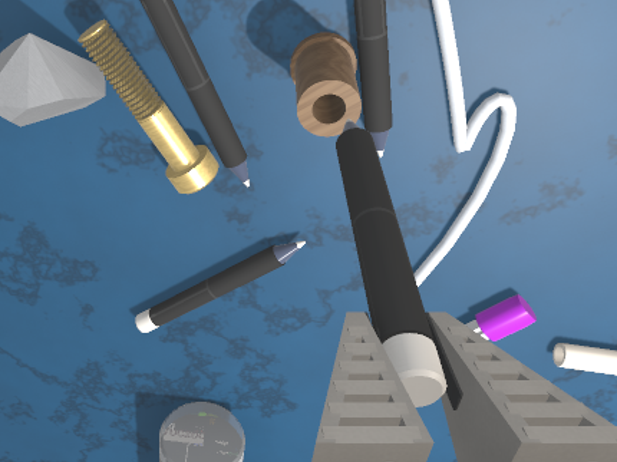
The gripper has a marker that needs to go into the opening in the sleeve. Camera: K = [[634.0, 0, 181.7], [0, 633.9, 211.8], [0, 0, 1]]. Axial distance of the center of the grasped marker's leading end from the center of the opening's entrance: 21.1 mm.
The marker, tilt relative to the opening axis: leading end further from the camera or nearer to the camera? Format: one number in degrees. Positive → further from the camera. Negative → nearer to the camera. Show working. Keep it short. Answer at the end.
If it were straight, the marker would be seen about 29° from end-on
It's seen about 30° from end-on
Its tail end leans 30 - 29 = 1° further from the camera, so its leading end points nearer to the camera
Answer: -1
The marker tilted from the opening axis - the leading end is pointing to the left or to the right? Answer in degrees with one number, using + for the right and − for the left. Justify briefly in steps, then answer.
Leading end at (348, 120)
50 mm back along its center line: (368, 200)
If it were straight, that would be at (363, 199)
The difference has a component of 5.4 px to the right
At about 3.43 px/mm, that's 5.4 / 3.43 = 1.6 mm
Its tail end leans asin(1.6 / 50) = 2° that way, so its leading end points to the left
Answer: -2
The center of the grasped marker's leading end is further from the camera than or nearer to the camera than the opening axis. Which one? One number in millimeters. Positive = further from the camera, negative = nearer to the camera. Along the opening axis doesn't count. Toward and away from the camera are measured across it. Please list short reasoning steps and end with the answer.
Leading end at (348, 120), opening at (328, 109)
Gap along the axis ≈ 21.1 mm
Pushed straight in, it lands at (343, 94)
Its miss has a component of 12.1 px nearer to the camera
Scale that way ≈ 2.26 px/mm
Offset = 12.1 / 2.26 = 5.4 mm
Answer: -5.4
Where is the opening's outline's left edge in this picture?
(312, 112)
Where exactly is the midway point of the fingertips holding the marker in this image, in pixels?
(393, 319)
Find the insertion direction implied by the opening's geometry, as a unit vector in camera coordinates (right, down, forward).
[0.12, -0.60, 0.79]
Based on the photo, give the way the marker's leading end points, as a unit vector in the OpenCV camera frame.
[0.09, -0.60, 0.79]
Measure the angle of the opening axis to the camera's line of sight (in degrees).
28
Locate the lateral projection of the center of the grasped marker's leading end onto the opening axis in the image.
(332, 135)
